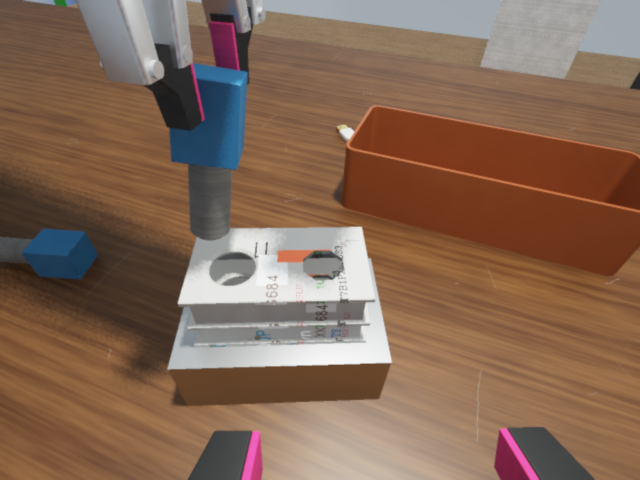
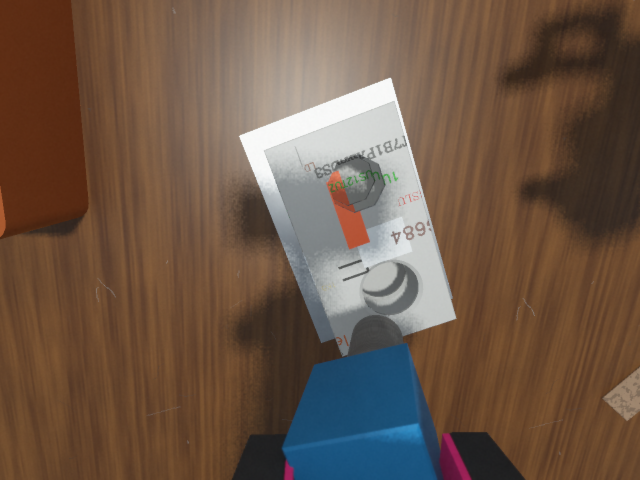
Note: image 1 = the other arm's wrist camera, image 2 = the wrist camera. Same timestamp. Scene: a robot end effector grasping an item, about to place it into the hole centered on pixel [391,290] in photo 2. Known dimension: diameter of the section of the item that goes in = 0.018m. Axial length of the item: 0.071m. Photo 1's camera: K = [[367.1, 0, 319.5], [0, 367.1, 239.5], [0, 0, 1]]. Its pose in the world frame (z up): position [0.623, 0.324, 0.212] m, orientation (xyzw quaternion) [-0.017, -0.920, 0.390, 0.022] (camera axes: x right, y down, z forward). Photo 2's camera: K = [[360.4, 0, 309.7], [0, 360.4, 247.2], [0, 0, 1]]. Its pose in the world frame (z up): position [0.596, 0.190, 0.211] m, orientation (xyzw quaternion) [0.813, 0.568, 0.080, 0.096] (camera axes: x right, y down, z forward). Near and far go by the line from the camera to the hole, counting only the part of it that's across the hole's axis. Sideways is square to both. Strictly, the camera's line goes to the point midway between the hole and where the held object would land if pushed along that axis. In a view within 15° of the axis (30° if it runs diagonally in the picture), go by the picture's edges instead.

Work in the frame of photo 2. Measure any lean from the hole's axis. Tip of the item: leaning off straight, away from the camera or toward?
Away
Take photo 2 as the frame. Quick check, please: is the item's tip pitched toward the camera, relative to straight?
No
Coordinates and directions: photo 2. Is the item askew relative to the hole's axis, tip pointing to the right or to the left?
Right
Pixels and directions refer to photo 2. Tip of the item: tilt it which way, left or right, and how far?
9° to the left
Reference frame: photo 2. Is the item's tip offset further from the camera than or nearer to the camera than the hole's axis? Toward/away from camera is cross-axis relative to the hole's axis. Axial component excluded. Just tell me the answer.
Further
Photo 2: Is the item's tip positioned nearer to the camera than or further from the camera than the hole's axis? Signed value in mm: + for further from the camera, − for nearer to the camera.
8.4
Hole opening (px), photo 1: (232, 266)
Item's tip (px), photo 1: (210, 232)
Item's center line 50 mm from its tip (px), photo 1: (210, 127)
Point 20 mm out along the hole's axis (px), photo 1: (225, 235)
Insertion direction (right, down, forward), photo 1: [-0.03, 0.72, 0.69]
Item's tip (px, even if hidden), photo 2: (377, 336)
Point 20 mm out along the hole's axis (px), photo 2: (405, 312)
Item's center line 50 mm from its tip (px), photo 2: (372, 424)
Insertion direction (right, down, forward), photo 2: [-0.02, -0.25, 0.97]
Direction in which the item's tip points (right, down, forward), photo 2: [0.20, -0.17, 0.97]
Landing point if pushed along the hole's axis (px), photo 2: (371, 322)
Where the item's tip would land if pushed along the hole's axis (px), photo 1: (214, 249)
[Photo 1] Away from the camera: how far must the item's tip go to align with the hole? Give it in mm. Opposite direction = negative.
-13.9
